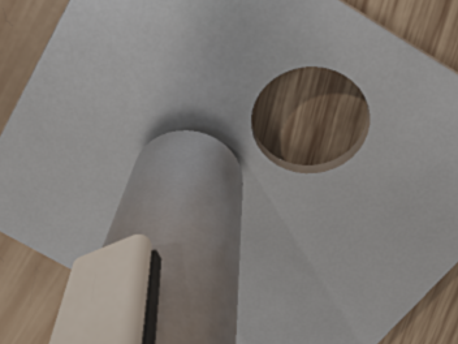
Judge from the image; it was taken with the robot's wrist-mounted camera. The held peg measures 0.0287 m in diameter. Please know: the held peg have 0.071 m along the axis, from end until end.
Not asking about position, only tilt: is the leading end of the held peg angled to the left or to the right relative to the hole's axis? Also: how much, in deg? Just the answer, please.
0 degrees

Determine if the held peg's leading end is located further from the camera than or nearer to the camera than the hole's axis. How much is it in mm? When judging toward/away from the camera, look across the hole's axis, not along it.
further, 15 mm

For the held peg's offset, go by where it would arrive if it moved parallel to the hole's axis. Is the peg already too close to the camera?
No

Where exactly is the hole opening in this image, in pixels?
(309, 121)

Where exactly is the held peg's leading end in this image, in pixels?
(187, 180)

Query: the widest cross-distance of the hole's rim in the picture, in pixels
119 px

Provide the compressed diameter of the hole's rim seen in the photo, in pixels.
106 px

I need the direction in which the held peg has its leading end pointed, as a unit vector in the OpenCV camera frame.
[0.10, -0.38, 0.92]

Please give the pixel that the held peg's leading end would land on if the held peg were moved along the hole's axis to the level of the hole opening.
(189, 169)
